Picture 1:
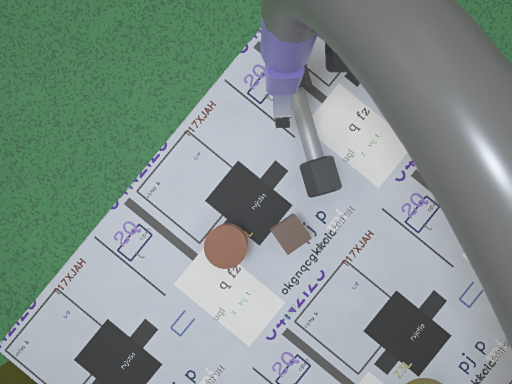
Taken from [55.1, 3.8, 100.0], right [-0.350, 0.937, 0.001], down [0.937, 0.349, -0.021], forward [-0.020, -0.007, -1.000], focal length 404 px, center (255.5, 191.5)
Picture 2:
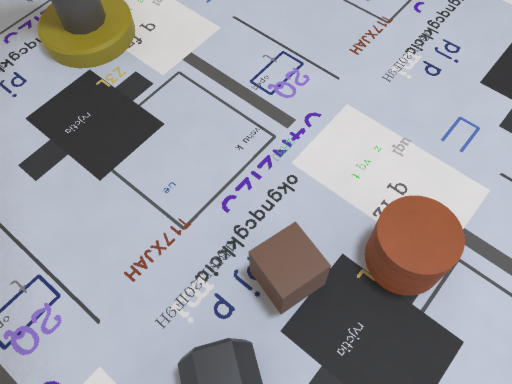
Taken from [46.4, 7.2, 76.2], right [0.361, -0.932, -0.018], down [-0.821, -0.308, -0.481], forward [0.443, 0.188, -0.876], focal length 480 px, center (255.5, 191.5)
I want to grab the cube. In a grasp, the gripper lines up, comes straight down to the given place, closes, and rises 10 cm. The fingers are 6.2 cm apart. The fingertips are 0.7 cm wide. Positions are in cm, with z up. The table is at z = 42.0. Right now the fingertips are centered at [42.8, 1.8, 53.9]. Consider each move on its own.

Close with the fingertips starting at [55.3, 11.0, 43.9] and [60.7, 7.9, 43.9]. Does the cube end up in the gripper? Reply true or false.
true

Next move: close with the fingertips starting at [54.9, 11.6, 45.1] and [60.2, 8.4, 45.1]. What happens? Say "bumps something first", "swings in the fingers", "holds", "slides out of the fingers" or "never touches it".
holds

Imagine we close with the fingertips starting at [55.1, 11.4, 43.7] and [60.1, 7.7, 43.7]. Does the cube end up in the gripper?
Yes

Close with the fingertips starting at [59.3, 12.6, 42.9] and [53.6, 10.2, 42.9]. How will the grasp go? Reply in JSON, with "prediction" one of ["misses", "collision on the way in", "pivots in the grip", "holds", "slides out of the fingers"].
{"prediction": "slides out of the fingers"}

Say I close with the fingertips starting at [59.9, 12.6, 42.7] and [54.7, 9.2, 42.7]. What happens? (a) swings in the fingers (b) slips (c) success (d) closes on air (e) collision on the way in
c
